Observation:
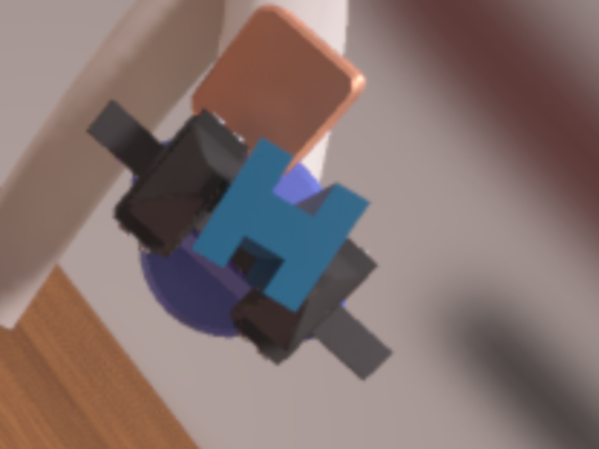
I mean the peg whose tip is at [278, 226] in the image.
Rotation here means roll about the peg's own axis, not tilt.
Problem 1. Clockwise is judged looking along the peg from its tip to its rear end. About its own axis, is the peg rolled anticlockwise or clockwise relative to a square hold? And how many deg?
Anticlockwise, 10°
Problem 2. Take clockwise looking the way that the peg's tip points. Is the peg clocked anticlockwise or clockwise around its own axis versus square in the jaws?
Clockwise
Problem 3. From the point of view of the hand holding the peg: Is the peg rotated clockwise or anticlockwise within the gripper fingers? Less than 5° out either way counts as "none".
Clockwise
